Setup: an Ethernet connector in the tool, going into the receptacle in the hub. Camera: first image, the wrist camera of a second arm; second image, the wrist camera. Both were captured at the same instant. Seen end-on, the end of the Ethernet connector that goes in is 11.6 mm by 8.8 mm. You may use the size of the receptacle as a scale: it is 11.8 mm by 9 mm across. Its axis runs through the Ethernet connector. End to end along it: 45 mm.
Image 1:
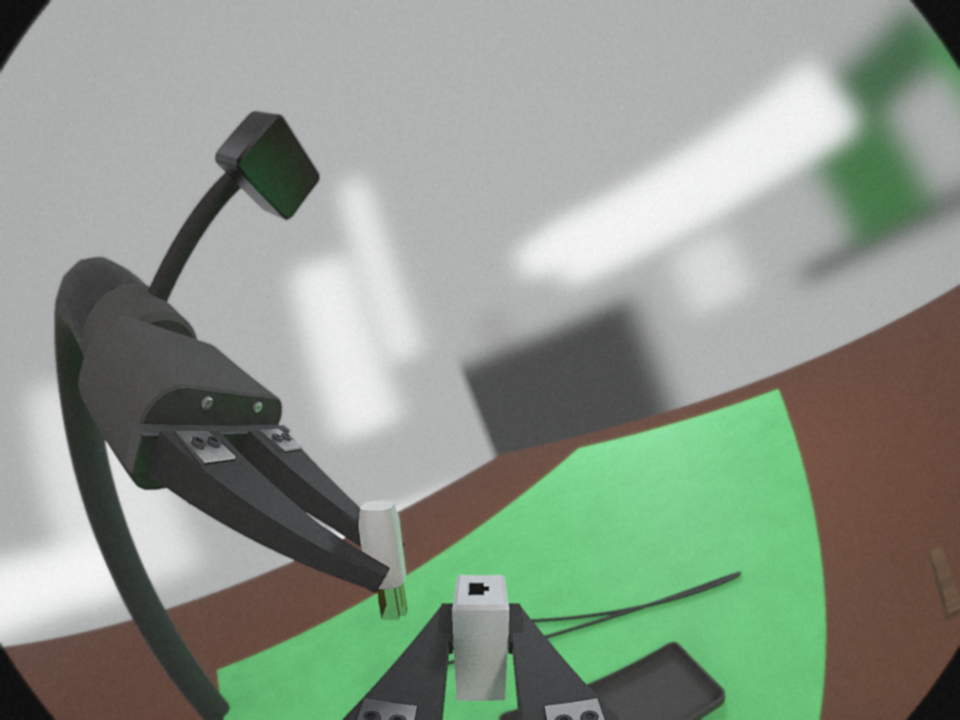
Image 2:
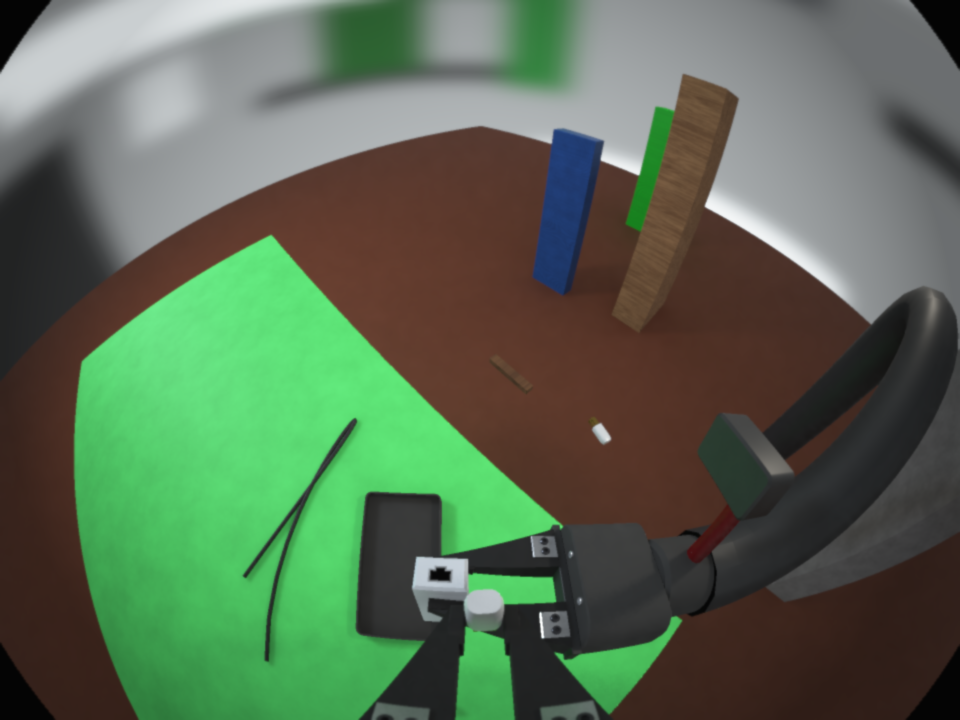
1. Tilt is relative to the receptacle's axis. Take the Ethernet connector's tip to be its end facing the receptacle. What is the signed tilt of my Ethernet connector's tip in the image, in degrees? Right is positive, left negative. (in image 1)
4°
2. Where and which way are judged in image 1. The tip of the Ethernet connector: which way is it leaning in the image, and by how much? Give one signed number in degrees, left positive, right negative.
-4°
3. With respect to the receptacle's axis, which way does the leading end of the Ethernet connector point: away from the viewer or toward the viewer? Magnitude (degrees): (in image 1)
2° toward
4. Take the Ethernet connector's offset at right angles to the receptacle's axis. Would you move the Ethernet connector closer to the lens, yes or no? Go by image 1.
No
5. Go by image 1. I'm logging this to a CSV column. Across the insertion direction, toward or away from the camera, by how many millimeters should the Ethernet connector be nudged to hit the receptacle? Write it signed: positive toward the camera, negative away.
-20.1
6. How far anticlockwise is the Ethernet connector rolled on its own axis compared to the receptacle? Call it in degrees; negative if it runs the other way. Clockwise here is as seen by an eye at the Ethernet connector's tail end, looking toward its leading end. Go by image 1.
4
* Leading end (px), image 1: [392, 612]
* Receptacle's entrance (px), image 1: [476, 588]
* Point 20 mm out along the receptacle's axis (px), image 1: [476, 549]
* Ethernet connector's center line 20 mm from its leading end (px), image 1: [385, 568]
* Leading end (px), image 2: [484, 625]
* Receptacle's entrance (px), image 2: [440, 575]
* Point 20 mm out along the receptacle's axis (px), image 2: [437, 559]
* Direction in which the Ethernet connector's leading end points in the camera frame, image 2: [0.01, 0.85, 0.53]
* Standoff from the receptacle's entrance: 0.9 mm
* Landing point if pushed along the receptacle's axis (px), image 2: [484, 626]
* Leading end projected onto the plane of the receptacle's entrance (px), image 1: [393, 614]
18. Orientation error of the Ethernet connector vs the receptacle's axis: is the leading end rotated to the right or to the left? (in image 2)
Right
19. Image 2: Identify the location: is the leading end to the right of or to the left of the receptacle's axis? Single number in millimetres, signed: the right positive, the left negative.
21.3
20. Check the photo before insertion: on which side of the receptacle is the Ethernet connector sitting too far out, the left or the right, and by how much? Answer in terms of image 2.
The right, 21.3 mm
